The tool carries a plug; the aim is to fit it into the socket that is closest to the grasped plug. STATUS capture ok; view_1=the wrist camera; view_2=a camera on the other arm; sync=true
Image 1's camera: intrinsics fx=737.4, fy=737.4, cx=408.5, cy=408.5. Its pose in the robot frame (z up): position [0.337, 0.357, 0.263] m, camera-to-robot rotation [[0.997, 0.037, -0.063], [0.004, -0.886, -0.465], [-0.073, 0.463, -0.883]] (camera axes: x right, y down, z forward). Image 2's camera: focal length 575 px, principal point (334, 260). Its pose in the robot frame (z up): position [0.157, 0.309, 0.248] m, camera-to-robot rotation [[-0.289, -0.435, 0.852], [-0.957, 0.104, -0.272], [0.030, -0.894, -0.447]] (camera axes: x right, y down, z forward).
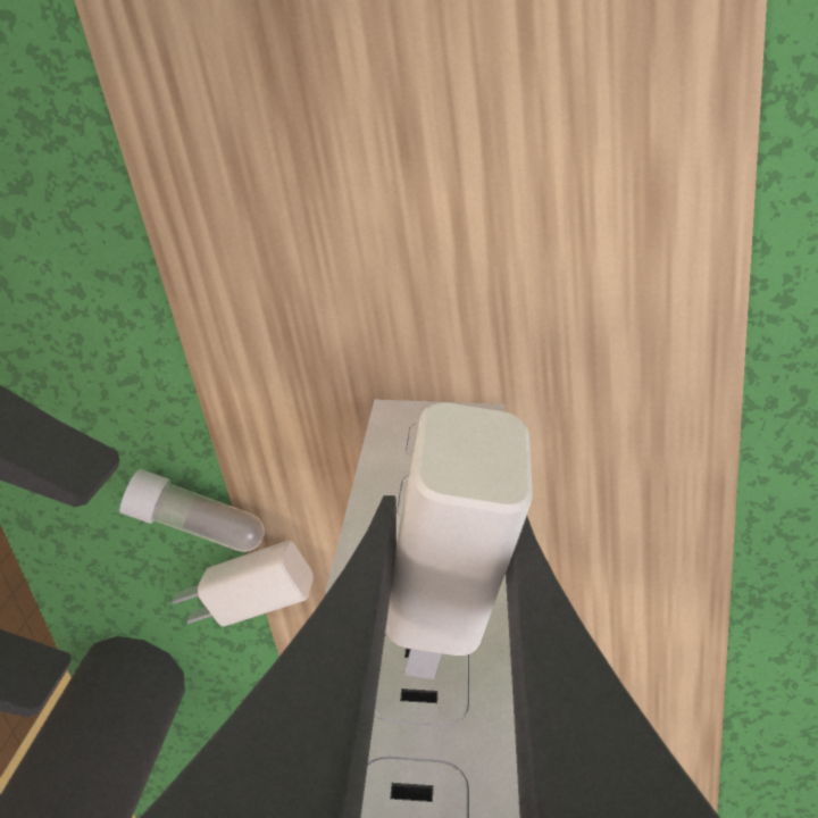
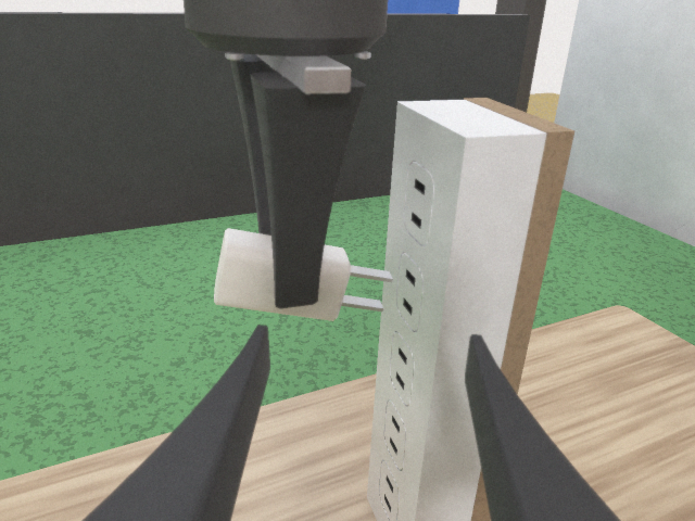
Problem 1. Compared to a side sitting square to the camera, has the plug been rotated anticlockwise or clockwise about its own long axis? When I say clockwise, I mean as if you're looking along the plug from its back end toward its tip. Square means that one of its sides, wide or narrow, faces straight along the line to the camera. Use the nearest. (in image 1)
Anticlockwise

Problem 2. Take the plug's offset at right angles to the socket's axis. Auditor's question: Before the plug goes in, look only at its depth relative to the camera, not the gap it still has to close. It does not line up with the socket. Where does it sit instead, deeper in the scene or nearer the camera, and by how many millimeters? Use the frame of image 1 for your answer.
Nearer the camera, 1 mm

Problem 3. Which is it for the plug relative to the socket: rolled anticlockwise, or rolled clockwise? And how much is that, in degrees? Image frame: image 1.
0°

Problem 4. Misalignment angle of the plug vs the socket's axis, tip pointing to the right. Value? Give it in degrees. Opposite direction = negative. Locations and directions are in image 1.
-8

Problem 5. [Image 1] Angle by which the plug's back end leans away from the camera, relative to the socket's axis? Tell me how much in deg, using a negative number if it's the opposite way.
-13

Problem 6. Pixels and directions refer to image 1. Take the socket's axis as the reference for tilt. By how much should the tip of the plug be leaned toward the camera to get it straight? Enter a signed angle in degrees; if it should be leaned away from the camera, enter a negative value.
13°
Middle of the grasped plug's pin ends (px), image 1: (421, 649)
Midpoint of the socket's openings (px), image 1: (420, 673)
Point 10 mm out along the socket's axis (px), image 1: (421, 642)
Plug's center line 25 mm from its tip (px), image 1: (439, 583)
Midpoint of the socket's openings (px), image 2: (409, 292)
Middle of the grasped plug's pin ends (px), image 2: (386, 291)
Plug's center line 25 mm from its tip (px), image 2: (323, 281)
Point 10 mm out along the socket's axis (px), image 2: (384, 295)
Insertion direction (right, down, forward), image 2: [0.96, -0.10, 0.27]
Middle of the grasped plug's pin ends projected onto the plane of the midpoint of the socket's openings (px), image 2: (409, 288)
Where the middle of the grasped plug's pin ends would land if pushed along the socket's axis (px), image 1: (421, 678)
